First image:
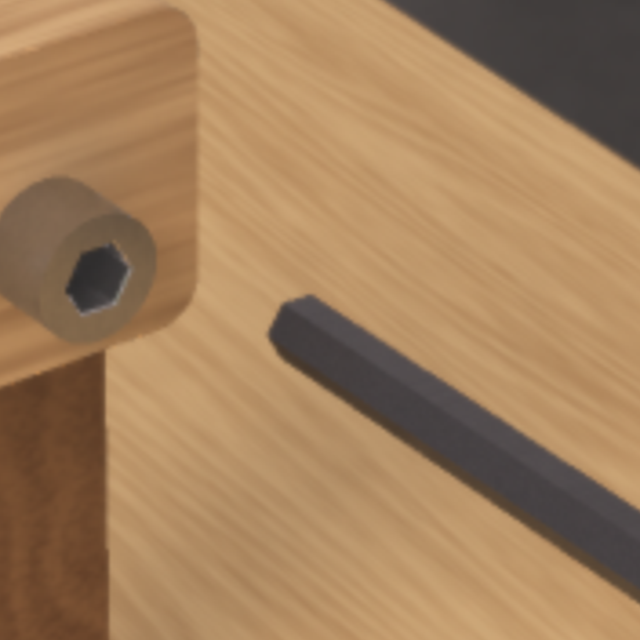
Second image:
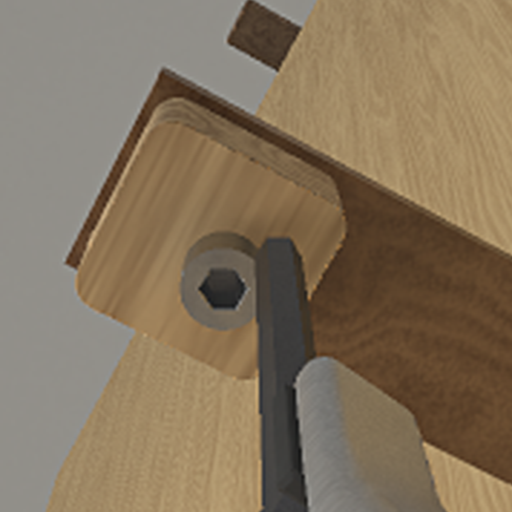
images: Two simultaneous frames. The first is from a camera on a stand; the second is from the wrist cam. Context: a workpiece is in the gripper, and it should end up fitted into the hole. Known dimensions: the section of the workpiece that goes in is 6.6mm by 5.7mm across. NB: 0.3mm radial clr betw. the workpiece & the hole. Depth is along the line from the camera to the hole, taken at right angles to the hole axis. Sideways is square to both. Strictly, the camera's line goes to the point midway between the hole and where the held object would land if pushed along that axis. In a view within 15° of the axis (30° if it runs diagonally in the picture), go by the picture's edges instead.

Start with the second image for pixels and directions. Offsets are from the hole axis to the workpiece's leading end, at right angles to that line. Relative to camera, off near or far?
Near
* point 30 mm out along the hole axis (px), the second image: (220, 365)
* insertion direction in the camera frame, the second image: [-0.03, -0.39, 0.92]
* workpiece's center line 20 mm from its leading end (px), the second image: (282, 305)
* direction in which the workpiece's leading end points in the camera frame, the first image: [-0.53, -0.35, 0.78]
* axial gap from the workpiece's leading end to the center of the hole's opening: 0.013 m
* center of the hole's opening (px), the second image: (223, 289)
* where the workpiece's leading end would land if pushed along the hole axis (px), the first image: (205, 265)
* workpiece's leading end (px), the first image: (292, 324)
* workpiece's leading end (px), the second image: (278, 256)
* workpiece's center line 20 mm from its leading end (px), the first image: (432, 417)
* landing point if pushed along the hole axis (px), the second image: (275, 229)
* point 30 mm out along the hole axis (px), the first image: (298, 418)
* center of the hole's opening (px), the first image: (98, 279)
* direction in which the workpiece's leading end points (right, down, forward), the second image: [-0.03, -0.39, 0.92]
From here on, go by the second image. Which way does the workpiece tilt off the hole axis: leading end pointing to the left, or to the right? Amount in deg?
0°
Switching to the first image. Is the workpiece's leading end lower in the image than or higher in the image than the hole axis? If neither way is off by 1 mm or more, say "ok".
higher
